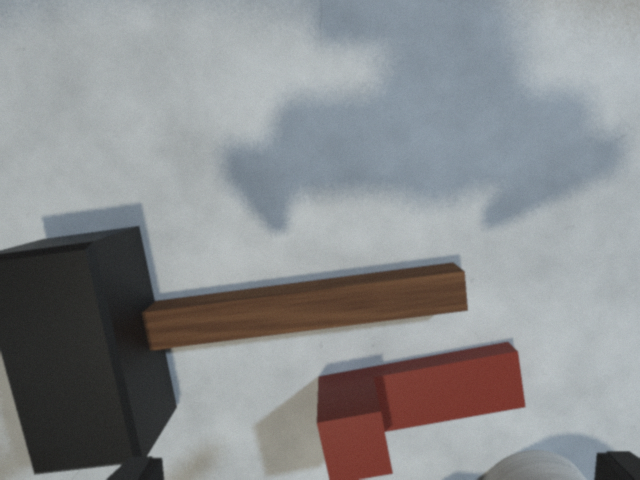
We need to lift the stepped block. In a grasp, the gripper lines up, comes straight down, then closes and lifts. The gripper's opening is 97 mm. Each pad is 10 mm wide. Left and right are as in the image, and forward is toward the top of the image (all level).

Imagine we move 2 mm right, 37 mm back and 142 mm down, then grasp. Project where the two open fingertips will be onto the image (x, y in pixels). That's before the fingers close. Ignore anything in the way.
(264, 358) and (438, 356)

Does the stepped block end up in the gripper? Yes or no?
No

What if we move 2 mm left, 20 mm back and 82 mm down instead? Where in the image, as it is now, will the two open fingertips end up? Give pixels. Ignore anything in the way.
(234, 384) and (467, 380)
